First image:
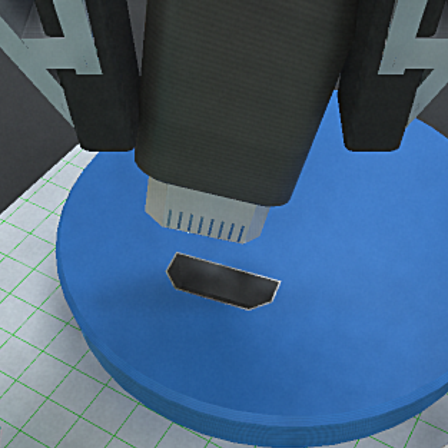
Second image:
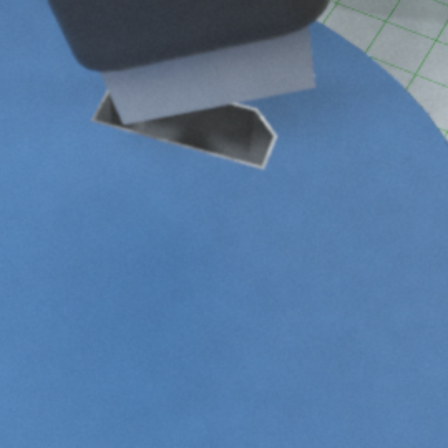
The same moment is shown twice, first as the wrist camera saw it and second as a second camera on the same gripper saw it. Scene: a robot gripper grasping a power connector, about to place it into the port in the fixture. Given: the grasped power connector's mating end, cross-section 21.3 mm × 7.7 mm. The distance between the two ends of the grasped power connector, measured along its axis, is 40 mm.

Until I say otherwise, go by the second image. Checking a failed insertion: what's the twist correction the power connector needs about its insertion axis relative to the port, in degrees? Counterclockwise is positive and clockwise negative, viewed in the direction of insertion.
-20°

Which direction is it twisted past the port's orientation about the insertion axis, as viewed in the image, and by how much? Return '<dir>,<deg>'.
counterclockwise,20

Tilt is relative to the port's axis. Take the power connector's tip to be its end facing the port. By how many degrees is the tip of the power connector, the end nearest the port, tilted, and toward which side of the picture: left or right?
15° to the right

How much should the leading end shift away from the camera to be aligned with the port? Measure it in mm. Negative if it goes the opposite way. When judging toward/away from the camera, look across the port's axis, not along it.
+5

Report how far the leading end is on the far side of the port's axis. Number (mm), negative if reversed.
-5

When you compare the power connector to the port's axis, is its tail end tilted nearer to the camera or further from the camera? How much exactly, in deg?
Nearer, 6 deg

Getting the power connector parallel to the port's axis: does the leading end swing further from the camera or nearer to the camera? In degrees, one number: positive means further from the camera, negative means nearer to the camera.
-6
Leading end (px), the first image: (203, 222)
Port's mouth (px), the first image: (219, 282)
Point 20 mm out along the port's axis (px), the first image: (215, 196)
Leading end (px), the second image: (215, 80)
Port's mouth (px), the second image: (187, 118)
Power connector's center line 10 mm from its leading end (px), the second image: (196, 9)
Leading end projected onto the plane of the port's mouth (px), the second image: (209, 148)
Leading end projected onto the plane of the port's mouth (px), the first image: (207, 264)

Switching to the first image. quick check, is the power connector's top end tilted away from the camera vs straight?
yes

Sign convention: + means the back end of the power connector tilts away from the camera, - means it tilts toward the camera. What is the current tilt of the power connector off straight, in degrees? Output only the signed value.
+3

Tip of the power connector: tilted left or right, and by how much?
Left by 15°
